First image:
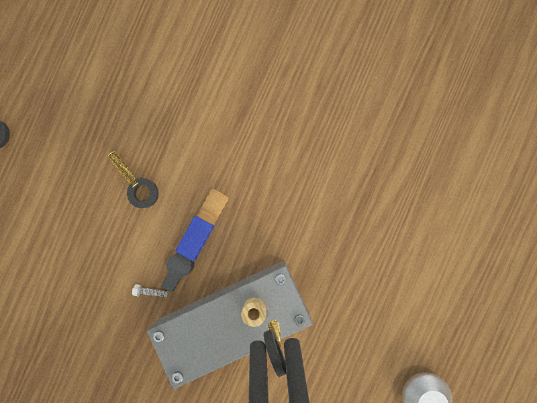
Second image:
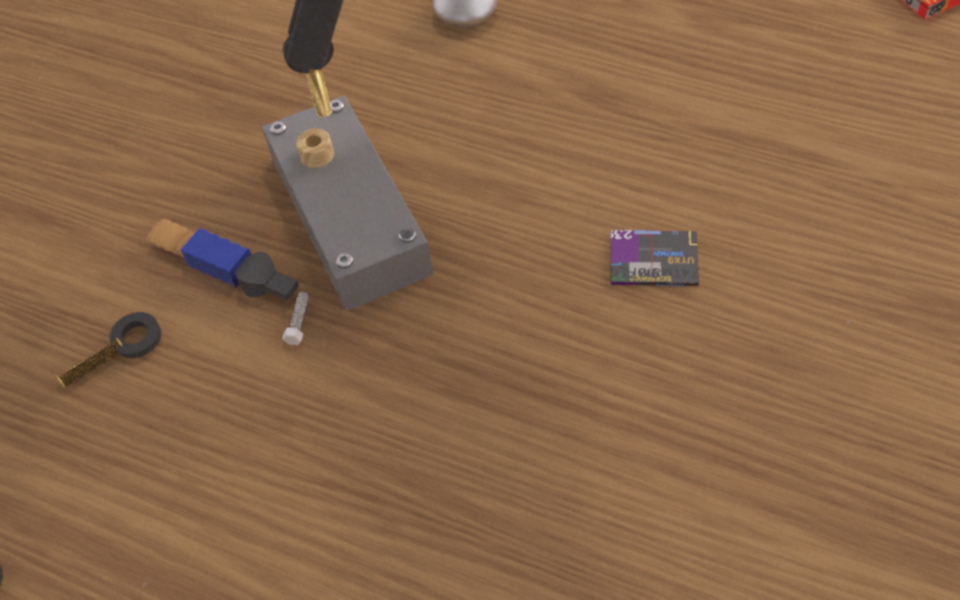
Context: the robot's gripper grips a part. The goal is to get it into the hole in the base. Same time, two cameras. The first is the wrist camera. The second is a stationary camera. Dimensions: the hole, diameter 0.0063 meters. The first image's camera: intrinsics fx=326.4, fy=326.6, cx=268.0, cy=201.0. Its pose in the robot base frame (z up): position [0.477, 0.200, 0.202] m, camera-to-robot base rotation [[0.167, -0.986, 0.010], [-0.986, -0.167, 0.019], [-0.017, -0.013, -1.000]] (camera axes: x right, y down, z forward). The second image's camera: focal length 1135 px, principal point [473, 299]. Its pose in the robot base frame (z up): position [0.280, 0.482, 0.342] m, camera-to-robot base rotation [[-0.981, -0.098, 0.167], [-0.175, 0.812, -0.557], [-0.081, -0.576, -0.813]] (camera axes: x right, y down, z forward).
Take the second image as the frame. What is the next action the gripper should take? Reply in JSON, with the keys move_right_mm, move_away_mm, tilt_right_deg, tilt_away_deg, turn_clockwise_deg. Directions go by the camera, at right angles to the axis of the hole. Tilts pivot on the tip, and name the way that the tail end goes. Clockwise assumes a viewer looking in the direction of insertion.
{"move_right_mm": -7.0, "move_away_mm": -9.0, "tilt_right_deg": 0, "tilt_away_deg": -1, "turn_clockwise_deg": 0}
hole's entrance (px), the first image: [253, 314]
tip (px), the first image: [273, 325]
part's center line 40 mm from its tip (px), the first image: [276, 362]
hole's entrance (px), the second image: [312, 140]
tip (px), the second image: [324, 112]
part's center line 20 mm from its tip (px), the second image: [314, 72]
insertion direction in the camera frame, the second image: [0.08, 0.58, 0.81]
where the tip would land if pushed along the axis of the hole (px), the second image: [326, 119]
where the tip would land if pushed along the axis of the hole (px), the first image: [273, 322]

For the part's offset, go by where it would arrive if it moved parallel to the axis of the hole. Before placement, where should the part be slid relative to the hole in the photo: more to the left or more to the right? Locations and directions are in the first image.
It should be slid more to the left.

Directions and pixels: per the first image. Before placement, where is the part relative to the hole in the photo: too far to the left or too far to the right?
It's too far to the right.
